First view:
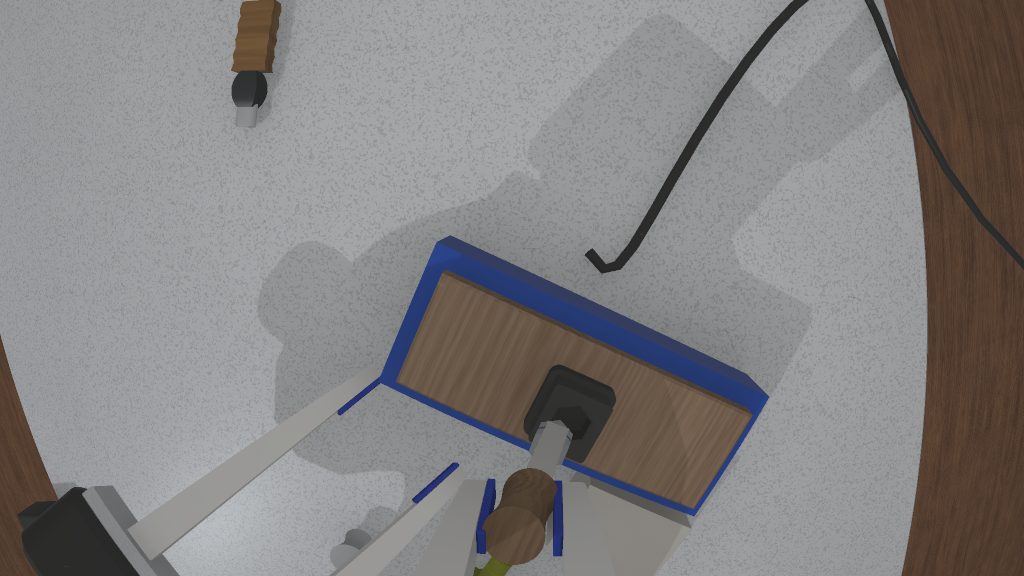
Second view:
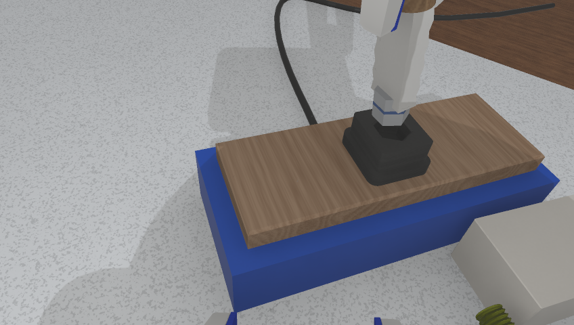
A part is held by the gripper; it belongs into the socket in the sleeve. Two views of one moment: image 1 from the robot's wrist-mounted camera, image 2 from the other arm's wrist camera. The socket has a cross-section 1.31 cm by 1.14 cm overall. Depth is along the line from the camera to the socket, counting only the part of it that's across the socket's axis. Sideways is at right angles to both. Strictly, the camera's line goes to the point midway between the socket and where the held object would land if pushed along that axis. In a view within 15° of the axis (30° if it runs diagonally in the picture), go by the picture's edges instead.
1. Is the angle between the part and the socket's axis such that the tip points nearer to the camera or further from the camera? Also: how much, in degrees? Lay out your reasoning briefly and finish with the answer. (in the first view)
Tip at (553, 436)
50 mm back along its center line: (521, 515)
If it were straight, that would be at (554, 531)
The difference has a component of 14.7 px nearer to the camera
At about 3.62 px/mm, that's 14.7 / 3.62 = 4.1 mm
Its tail end leans asin(4.1 / 50) = 5° that way, so its tip points further from the camera
Answer: further, 5°
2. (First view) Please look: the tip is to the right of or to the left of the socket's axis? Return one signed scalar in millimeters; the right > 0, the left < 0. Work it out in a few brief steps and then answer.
Tip at (553, 436), socket at (570, 425)
Gap along the axis ≈ 8.2 mm
Pushed straight in, it lands at (553, 425)
Its miss has a component of 16.5 px to the left
Scale that way ≈ 3.16 px/mm
Offset = 16.5 / 3.16 = 5.2 mm
Answer: -5.2
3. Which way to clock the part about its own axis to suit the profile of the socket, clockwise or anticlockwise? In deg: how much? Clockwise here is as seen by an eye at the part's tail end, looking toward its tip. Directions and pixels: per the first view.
clockwise, 6°
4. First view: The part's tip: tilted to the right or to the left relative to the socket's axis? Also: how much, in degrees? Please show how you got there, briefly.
Tip at (553, 436)
50 mm back along its center line: (521, 515)
If it were straight, that would be at (554, 531)
The difference has a component of 31.9 px to the left
At about 4.53 px/mm, that's 31.9 / 4.53 = 7.0 mm
Its tail end leans asin(7.0 / 50) = 8° that way, so its tip points to the right
Answer: right, 8°
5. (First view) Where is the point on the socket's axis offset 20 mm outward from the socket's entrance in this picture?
(572, 454)
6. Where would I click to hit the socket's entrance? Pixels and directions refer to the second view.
(392, 127)
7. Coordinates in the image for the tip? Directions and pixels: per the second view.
(390, 115)
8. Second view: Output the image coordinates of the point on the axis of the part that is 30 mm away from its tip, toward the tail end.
(402, 33)
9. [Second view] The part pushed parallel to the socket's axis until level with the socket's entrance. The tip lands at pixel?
(384, 133)
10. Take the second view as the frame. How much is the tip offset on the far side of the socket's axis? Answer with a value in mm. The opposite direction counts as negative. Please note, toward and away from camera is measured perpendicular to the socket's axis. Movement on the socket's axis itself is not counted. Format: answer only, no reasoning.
-4.8
